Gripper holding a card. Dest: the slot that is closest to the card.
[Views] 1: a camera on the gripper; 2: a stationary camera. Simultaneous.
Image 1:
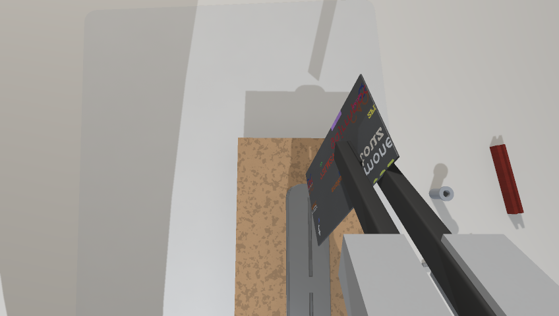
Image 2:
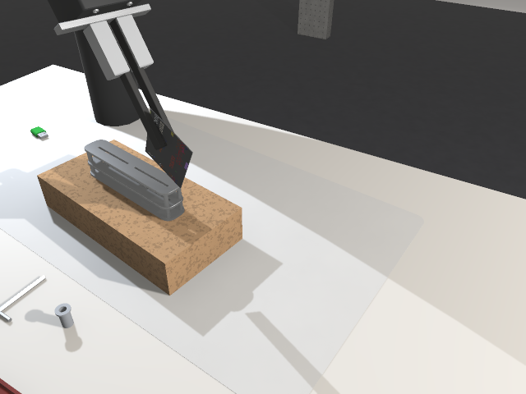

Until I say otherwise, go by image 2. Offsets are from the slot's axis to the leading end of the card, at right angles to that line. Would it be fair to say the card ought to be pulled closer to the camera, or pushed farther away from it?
pushed
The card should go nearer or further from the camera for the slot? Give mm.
Further, 17 mm.
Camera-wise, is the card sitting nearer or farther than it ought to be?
nearer
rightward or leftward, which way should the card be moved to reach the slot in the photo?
leftward
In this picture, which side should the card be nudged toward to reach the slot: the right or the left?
It should be nudged toward the left.
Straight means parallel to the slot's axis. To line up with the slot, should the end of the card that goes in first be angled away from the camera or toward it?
toward
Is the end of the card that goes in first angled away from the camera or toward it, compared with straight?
away
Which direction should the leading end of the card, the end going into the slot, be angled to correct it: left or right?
right
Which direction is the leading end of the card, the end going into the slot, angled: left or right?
left
